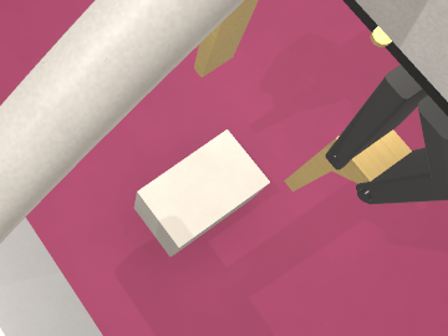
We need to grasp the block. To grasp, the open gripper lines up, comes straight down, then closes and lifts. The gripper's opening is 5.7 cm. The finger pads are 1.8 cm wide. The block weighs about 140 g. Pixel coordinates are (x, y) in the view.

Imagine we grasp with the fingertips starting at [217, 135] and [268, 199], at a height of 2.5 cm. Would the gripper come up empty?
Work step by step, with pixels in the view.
Way in: clear.
The fingers overlap it by 2.1 cm from their tips.
Width at the pads: 4.4 cm
Once gripped, the pads press on it head-on.
Weight: about 140 g
Center of mass: [197, 195], 3.5 cm horizontally from the middle of where it's gripped
The pads can hold that.
Answer: No
